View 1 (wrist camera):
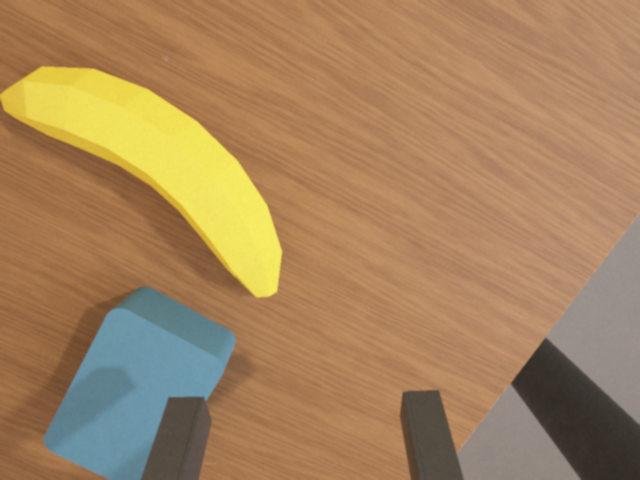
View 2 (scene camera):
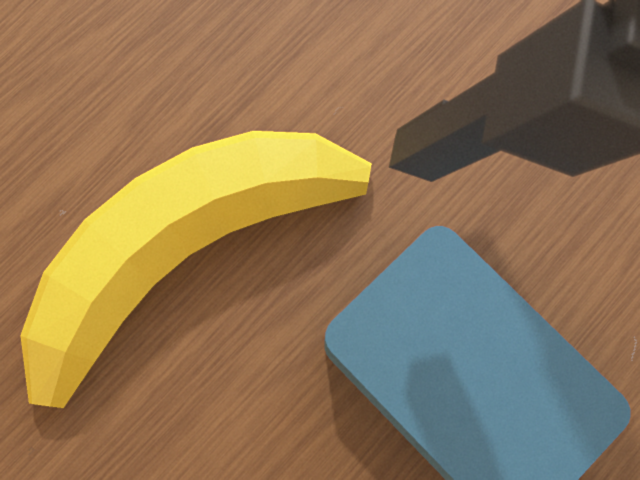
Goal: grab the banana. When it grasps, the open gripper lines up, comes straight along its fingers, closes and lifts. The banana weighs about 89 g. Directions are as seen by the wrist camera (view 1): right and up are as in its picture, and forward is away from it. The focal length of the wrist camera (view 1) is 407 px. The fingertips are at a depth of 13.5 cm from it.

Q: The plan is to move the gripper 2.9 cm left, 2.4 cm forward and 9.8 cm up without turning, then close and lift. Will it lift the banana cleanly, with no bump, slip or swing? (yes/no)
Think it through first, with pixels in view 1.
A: Open fingertips: (152, 133) and (315, 127)
Their height above the table: 3.1 cm
Way in: a finger hits the banana at (151, 151).
Answer: no

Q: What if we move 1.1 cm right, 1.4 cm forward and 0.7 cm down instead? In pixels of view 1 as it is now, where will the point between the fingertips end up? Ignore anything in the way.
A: (335, 410)

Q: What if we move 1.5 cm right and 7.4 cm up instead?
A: (349, 183)

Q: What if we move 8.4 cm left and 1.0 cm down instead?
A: (51, 436)

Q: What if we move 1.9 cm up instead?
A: (304, 349)

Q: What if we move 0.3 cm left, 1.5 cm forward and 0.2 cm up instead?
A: (296, 384)
